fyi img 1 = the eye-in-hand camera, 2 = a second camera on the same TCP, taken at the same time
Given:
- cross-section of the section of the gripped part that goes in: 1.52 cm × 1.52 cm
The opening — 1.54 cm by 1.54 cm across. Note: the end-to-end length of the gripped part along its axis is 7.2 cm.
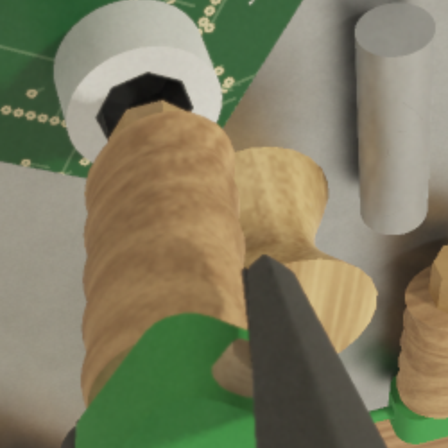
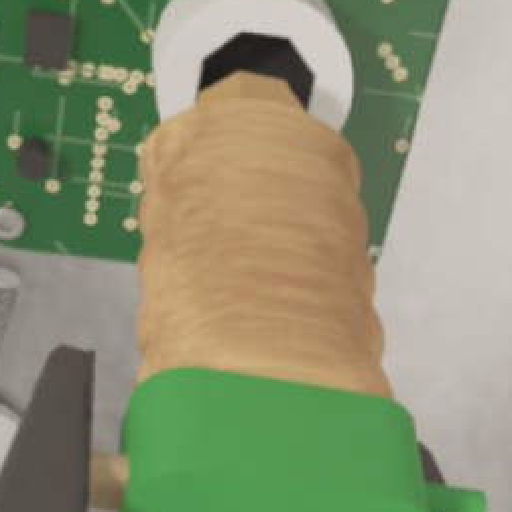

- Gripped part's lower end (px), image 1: [157, 139]
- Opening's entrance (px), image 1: [145, 112]
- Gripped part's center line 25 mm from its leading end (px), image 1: [161, 237]
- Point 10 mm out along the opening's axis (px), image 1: [157, 151]
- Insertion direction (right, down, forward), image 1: [-0.24, -0.80, 0.55]
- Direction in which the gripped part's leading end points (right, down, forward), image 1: [-0.04, -0.75, 0.65]
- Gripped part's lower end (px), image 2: [247, 120]
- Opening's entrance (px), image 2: [255, 90]
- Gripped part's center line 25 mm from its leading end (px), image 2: [255, 240]
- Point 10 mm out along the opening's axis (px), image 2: [262, 118]
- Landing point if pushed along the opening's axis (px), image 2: [241, 94]
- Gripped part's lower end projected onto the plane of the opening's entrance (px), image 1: [145, 103]
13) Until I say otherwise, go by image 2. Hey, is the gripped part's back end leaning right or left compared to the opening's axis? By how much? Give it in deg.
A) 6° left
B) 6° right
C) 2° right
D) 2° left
A
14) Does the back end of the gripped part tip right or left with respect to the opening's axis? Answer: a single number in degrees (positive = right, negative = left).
-6
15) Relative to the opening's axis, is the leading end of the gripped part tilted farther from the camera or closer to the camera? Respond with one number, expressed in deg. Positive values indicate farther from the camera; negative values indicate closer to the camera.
-11
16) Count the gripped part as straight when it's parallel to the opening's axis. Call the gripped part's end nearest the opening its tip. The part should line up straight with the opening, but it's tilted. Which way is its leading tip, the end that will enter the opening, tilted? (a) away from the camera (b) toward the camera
b
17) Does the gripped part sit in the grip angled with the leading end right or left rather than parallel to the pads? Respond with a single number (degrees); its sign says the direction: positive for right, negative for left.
0
